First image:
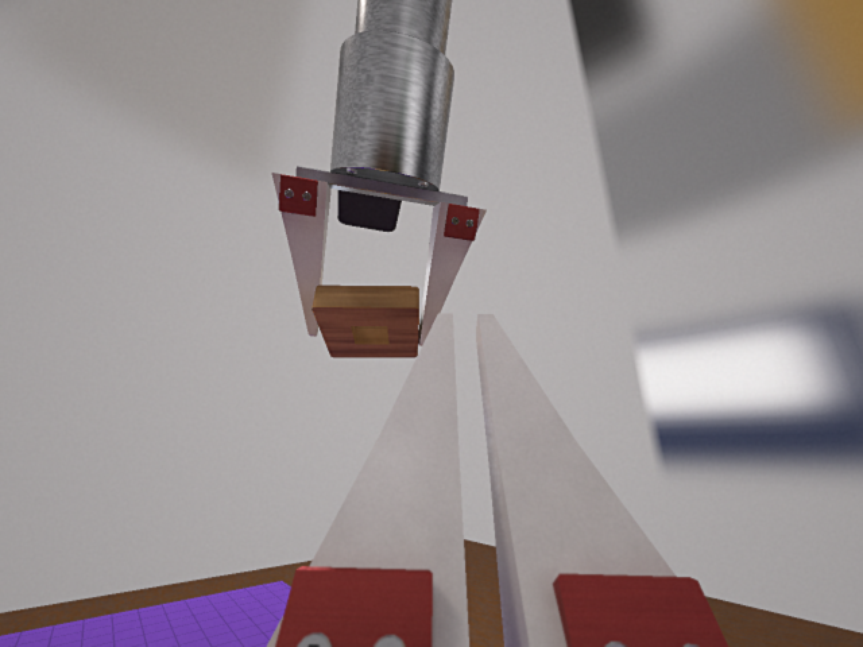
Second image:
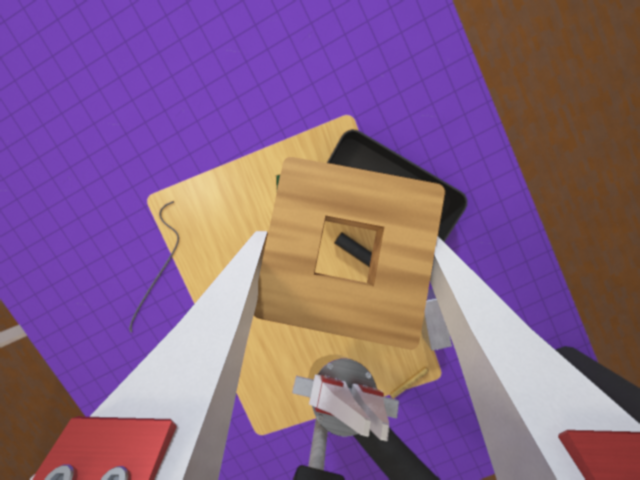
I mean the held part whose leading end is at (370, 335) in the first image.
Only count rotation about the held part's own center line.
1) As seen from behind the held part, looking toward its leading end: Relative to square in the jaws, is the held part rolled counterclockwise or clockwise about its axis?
clockwise
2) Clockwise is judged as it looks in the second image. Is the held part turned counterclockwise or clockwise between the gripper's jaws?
clockwise
